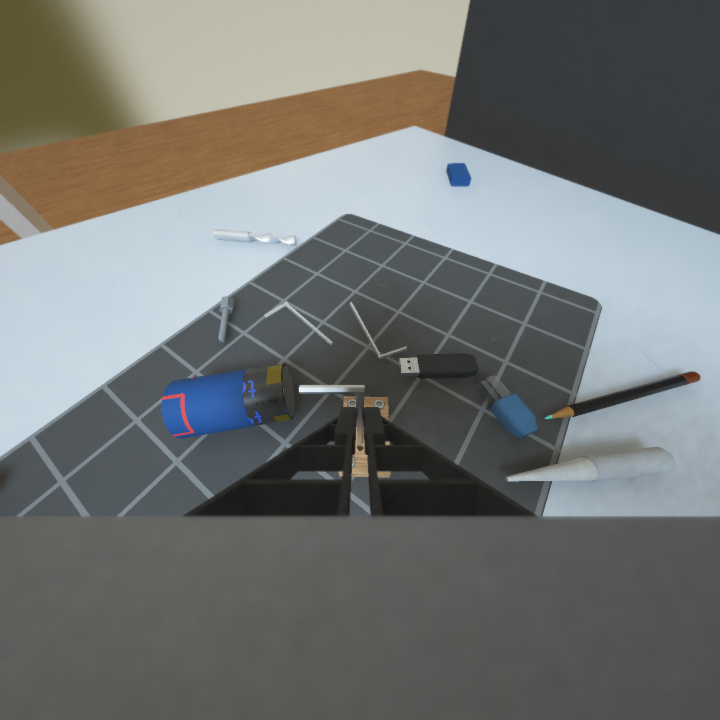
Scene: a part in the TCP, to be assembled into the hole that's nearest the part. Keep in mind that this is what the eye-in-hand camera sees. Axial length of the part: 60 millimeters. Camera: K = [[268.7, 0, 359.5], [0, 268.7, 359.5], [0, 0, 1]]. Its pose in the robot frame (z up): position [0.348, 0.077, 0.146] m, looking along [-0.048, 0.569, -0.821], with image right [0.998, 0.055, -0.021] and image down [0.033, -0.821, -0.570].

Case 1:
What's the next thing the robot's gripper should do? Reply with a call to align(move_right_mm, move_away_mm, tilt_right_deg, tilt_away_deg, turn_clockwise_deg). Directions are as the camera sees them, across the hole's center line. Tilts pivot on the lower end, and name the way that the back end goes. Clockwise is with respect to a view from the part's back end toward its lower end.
align(0.0, -0.1, -1, 1, 2)
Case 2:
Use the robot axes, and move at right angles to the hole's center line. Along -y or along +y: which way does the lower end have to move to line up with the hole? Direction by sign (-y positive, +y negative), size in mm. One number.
0.1
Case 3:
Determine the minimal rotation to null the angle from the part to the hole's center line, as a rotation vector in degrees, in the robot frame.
[-1, -1, 0]
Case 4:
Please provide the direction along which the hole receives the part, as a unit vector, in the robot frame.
[0.00, 0.00, -1.00]
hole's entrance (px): [360, 447]
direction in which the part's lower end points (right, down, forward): [0.00, 0.56, 0.83]
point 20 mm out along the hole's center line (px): [359, 434]
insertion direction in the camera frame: [0.02, 0.57, 0.82]
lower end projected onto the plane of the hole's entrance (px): [360, 447]
